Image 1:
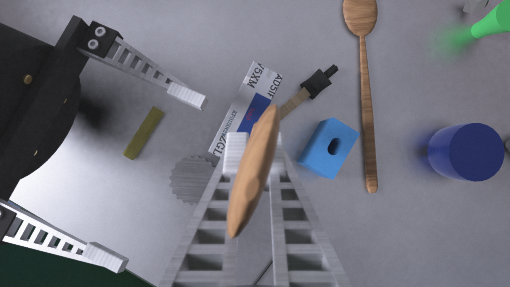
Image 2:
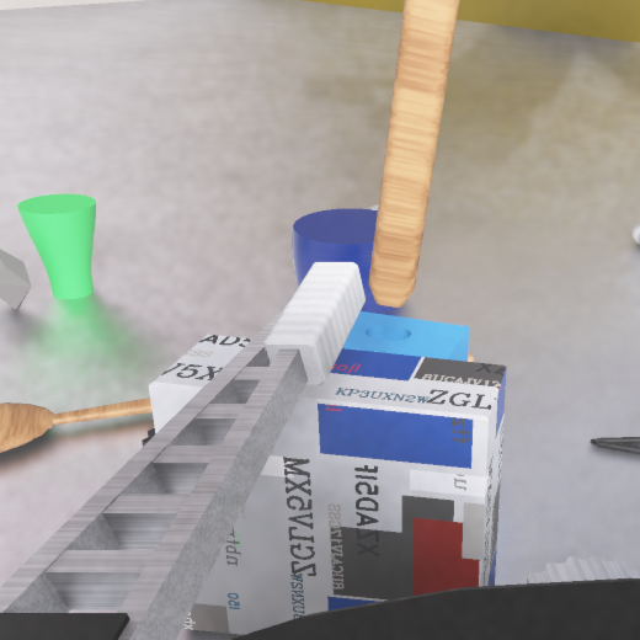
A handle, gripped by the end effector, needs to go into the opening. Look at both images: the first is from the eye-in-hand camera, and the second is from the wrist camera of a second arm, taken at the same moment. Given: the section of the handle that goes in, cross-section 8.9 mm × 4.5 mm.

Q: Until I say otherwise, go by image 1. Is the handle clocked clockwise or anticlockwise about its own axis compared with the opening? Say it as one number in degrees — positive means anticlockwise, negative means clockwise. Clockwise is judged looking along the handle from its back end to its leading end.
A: 12
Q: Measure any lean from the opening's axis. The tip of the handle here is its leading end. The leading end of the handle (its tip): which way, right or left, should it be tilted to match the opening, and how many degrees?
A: Left, 5°
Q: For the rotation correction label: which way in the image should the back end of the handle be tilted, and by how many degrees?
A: Right, 5°
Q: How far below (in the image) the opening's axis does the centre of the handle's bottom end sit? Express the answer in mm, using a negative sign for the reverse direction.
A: -9
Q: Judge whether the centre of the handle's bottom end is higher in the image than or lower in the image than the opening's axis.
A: Higher
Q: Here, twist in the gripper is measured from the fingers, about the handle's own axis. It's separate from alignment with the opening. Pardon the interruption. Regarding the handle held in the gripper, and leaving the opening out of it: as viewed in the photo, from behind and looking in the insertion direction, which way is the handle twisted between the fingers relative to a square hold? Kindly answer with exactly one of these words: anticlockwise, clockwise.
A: clockwise
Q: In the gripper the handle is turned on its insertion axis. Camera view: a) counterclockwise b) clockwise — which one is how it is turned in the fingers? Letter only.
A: b
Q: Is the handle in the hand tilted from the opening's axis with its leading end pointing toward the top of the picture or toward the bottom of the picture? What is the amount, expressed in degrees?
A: 7° up
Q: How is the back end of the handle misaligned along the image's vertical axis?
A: Tilted down
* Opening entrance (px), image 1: (334, 146)
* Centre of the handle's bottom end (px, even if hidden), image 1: (256, 129)
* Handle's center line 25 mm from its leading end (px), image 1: (256, 131)
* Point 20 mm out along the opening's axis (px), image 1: (343, 145)
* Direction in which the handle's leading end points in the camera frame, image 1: [0.01, -0.09, 1.00]
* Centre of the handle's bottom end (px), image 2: (389, 303)
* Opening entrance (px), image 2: (388, 332)
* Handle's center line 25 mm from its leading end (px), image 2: (405, 187)
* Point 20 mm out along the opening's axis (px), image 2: (387, 267)
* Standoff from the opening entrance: 36 mm
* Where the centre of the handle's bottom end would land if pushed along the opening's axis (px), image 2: (390, 452)
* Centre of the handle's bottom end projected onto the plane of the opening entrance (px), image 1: (251, 132)
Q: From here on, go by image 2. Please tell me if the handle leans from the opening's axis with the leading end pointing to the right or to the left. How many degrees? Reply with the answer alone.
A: 7° left
